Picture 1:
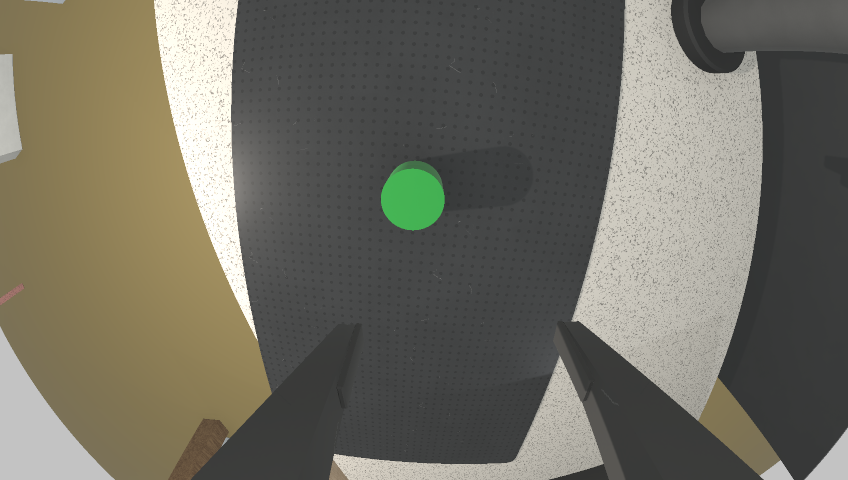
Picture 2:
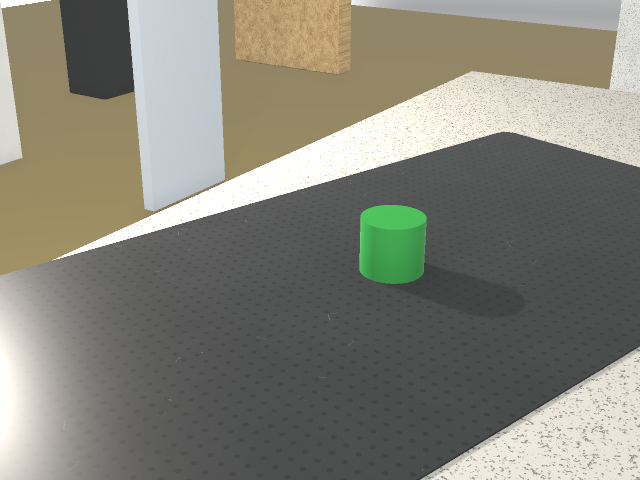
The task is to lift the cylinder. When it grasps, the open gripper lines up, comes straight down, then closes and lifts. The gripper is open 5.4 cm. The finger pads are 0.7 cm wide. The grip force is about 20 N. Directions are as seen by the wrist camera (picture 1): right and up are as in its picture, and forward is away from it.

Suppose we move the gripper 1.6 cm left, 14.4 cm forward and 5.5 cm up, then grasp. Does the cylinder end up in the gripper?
Yes

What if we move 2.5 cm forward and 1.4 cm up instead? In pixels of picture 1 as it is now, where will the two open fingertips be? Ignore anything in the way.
[374, 273] and [531, 273]

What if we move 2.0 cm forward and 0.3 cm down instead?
[373, 326] and [533, 324]
